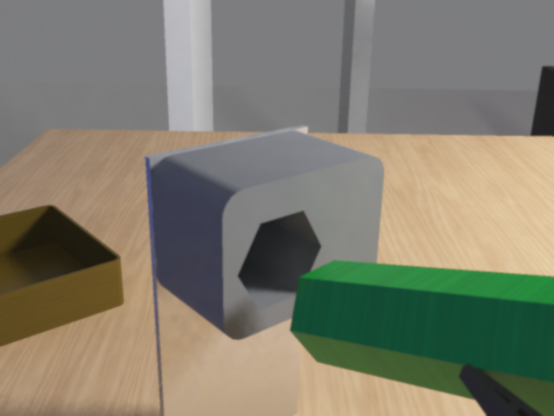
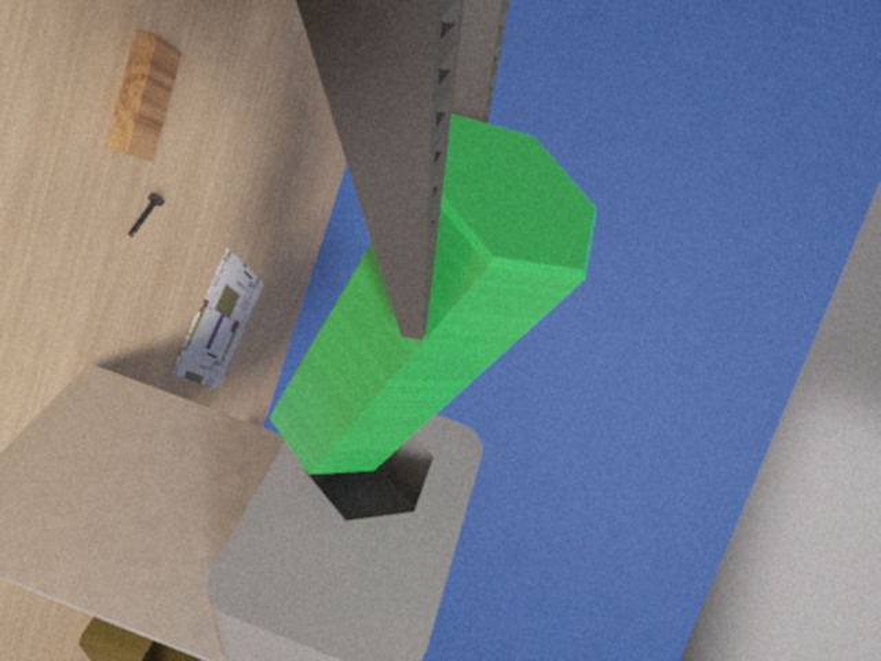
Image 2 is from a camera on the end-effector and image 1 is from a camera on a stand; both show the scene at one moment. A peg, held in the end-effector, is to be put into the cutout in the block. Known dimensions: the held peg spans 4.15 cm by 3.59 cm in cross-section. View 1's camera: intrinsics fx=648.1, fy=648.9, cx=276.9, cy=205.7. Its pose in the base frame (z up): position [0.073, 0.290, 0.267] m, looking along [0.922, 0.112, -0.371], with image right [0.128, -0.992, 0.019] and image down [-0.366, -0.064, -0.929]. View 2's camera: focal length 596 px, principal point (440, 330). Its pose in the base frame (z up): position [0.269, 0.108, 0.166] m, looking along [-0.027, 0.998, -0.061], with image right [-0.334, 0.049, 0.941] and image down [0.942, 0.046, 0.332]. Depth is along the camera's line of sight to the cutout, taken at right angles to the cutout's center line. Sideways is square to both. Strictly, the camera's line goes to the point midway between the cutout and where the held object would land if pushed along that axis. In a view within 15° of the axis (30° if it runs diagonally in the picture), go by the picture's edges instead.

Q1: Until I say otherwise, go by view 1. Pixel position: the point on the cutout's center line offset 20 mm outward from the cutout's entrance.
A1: (313, 278)

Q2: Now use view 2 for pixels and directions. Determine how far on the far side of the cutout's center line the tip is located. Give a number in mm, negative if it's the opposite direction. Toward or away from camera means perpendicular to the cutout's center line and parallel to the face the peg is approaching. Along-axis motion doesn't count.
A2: 0.3

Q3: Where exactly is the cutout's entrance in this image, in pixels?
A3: (371, 463)

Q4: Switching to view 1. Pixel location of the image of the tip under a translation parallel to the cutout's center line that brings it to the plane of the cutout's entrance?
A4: (286, 288)

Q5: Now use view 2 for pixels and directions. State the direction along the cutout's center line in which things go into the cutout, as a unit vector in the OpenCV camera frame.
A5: [-0.19, 0.68, 0.71]

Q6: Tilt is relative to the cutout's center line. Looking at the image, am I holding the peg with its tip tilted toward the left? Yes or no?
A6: Yes

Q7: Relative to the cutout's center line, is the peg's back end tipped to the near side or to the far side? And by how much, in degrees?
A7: near side, 8.7 degrees

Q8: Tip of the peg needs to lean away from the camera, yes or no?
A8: No

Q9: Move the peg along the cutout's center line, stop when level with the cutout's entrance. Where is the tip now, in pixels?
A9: (329, 457)

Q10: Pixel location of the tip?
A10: (334, 418)

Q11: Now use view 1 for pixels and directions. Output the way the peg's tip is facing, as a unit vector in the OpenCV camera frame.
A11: [-0.67, 0.01, 0.74]

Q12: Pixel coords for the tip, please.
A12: (323, 310)

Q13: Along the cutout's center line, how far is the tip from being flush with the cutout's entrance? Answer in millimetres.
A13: 23.1 mm

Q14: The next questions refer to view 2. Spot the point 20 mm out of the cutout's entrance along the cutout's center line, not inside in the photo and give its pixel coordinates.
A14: (378, 431)

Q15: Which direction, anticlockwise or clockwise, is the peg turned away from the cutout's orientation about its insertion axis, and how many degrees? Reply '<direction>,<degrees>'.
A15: anticlockwise,2.2

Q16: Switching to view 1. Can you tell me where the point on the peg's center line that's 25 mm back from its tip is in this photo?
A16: (371, 317)

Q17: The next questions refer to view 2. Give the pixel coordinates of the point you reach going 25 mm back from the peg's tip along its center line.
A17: (360, 385)

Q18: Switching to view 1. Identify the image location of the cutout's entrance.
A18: (281, 260)
